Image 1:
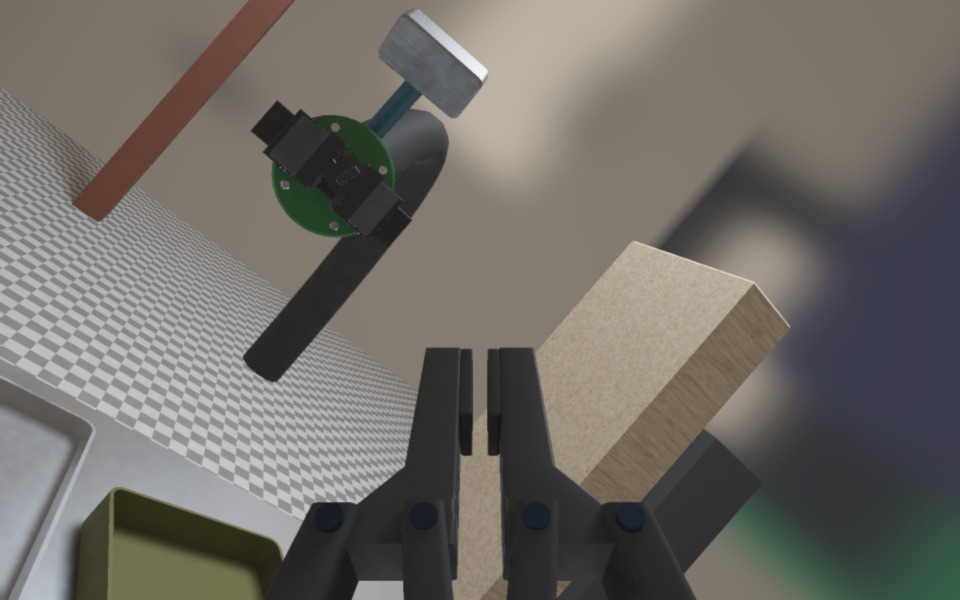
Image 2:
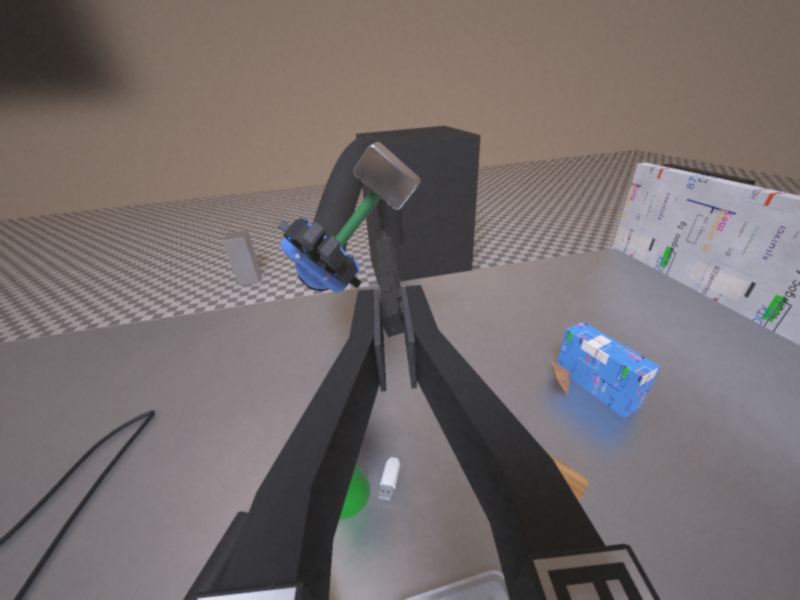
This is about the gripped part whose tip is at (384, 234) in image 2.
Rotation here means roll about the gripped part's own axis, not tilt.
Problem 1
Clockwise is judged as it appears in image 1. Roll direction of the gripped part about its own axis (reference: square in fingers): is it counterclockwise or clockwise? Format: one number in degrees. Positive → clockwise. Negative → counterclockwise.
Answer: 16
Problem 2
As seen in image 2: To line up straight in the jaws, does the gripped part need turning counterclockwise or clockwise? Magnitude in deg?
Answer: clockwise, 16°
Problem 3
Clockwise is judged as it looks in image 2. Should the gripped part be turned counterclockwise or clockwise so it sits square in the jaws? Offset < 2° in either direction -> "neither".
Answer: clockwise
